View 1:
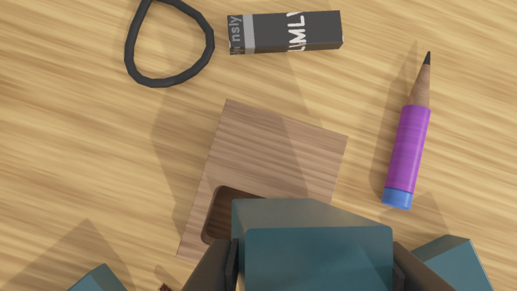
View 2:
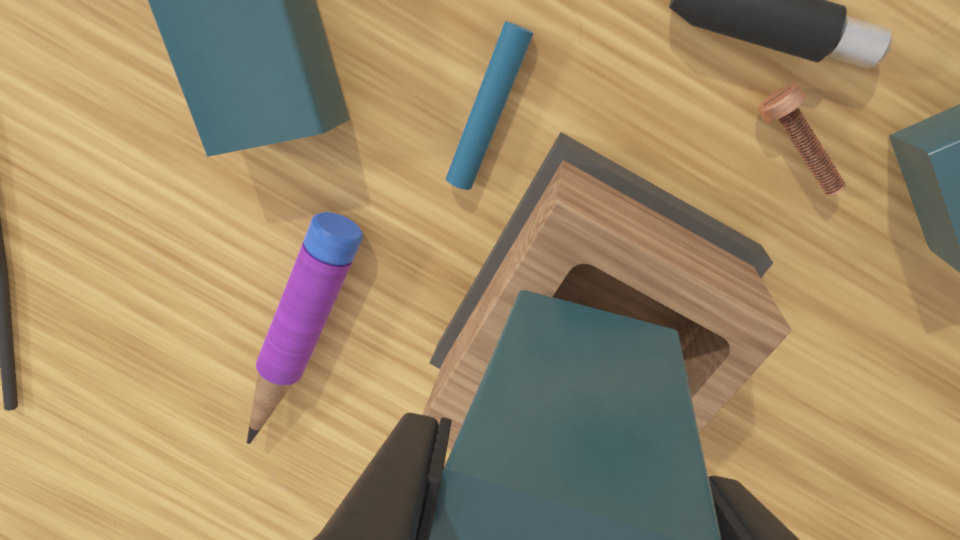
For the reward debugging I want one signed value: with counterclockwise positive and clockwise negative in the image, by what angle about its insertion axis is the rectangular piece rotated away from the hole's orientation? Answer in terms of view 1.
17°
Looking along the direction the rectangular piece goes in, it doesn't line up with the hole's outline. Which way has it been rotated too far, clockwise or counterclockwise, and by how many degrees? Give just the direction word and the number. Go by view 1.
counterclockwise 17
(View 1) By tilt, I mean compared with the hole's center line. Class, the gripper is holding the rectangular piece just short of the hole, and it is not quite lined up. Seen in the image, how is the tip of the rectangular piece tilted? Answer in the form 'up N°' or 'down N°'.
up 4°
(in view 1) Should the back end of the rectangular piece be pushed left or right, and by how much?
Left, 4°
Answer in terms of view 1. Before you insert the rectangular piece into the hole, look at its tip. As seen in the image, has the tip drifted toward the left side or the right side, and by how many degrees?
The left side, 4 degrees
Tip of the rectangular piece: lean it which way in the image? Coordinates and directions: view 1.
Right
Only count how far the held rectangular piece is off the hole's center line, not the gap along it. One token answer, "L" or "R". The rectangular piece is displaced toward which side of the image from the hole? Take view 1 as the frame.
R
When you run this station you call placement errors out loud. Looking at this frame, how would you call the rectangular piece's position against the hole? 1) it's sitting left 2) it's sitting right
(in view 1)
2
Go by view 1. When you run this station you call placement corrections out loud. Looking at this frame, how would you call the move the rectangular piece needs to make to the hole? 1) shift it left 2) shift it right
1
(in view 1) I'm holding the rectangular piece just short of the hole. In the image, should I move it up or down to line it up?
down
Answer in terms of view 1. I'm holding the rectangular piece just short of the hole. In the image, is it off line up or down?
up
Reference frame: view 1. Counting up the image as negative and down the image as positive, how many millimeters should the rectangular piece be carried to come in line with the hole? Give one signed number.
+1.4 mm
